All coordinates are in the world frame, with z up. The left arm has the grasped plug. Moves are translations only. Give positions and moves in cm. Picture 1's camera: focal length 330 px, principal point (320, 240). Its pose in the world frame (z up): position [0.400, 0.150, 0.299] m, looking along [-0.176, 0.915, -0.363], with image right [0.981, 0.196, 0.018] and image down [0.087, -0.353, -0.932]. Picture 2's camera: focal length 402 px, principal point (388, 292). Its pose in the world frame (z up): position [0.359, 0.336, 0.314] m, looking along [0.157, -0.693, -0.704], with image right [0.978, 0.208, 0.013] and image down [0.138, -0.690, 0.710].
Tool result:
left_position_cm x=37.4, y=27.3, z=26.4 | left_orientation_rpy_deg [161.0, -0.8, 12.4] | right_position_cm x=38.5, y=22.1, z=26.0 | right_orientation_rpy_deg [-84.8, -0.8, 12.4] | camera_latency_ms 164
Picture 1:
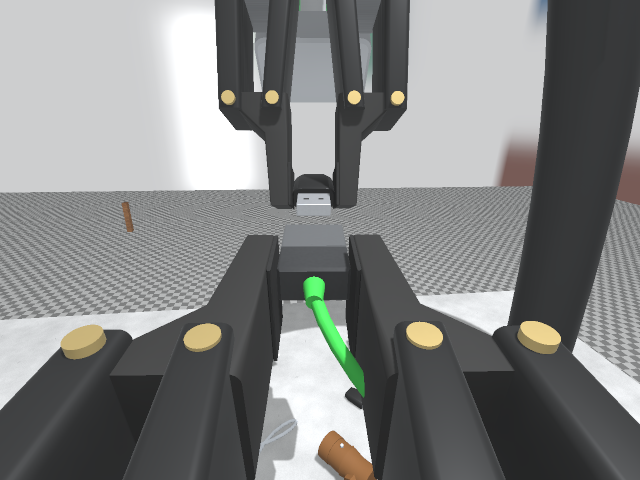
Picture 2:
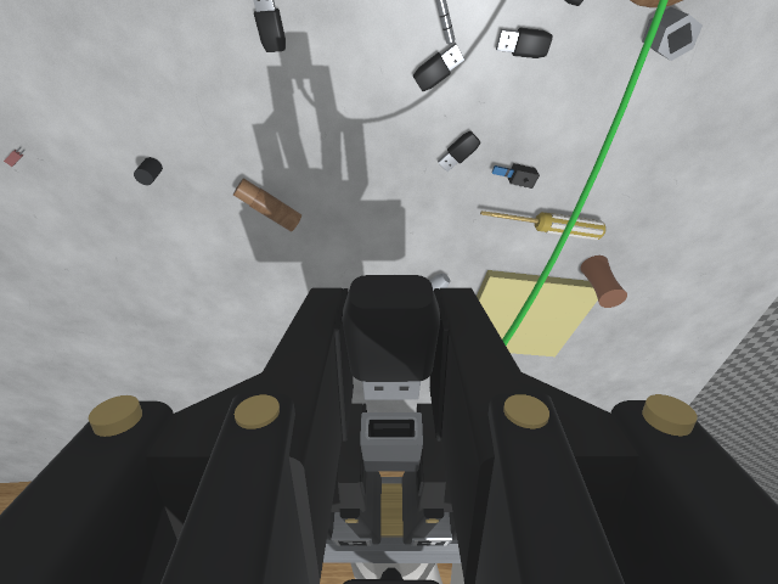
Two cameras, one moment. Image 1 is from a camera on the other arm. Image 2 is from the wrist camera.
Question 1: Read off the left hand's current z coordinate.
26.4

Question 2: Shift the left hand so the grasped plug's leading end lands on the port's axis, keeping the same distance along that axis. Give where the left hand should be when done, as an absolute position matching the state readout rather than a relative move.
x=37.4, y=27.3, z=26.4

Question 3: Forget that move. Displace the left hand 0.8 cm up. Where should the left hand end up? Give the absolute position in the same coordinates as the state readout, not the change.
x=37.4, y=27.3, z=27.2
